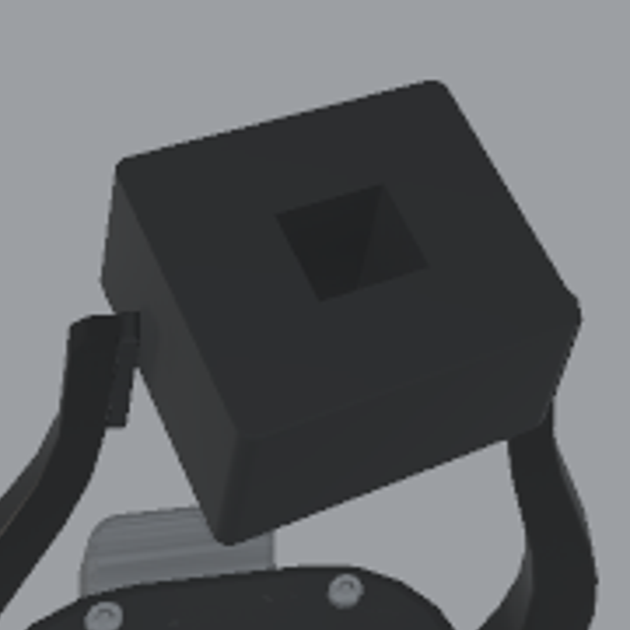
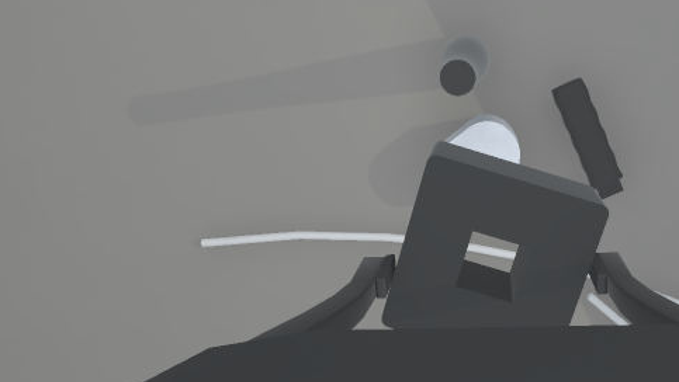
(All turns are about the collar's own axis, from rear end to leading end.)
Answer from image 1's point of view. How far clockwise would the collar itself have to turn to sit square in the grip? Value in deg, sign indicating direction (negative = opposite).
18.3
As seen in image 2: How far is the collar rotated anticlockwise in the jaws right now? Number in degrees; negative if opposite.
-18.3
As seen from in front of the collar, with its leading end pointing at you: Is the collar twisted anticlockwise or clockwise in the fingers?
Anticlockwise
